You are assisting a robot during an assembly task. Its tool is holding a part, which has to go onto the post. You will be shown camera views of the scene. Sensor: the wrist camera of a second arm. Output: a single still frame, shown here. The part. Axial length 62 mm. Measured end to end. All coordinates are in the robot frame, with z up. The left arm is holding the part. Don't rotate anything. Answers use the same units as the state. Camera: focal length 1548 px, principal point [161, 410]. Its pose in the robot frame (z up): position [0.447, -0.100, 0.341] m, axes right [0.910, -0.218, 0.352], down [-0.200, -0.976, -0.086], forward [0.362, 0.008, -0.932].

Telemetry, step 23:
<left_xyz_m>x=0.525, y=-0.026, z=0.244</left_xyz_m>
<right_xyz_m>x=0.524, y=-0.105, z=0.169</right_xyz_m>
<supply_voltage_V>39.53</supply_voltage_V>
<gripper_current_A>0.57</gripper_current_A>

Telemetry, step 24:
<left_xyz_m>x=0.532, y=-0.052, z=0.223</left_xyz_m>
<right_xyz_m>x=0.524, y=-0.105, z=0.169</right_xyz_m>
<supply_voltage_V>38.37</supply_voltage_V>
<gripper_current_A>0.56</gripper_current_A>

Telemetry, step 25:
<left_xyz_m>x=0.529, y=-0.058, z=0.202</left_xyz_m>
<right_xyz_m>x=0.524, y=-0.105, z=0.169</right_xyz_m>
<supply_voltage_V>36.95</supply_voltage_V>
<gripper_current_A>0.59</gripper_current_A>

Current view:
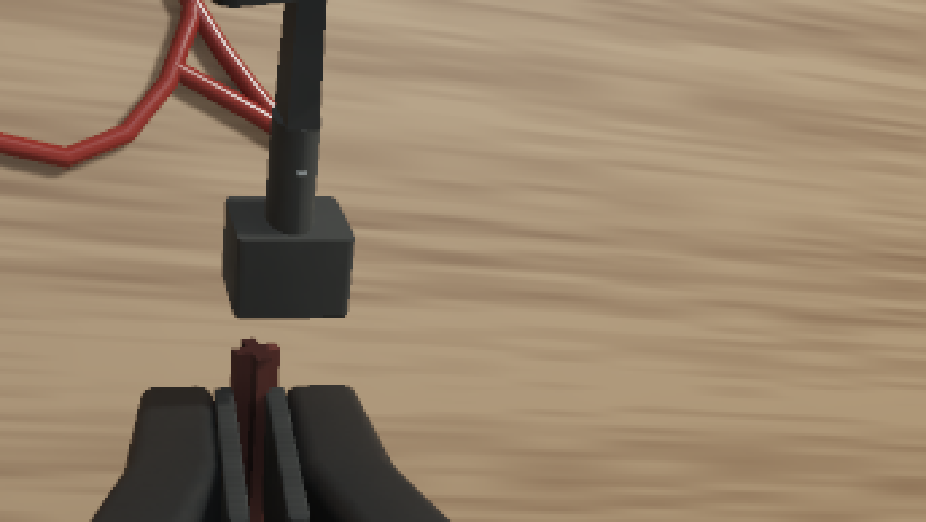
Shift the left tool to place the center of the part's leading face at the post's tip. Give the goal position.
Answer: x=0.526, y=-0.063, z=0.198

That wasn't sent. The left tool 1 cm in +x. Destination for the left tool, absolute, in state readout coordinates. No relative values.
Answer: x=0.539, y=-0.058, z=0.202

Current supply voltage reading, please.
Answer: 36.95 V

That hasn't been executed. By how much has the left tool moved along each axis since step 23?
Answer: x=0.004, y=-0.032, z=-0.042
